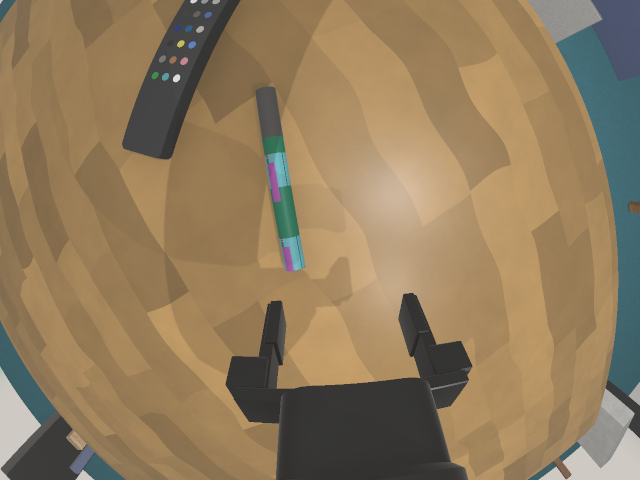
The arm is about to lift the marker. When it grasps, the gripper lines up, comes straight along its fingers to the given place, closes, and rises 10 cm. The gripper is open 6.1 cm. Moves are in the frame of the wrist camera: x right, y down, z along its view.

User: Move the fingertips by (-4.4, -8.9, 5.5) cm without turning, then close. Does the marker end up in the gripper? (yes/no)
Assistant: yes

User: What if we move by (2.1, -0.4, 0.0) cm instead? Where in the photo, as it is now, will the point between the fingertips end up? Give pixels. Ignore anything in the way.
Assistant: (382, 302)

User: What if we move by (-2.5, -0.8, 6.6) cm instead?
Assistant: (303, 278)
